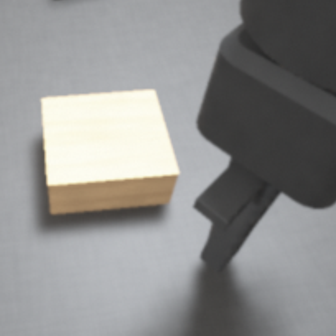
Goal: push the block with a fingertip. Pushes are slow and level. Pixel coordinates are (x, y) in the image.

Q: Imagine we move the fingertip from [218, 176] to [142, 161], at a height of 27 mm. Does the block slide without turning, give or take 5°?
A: No
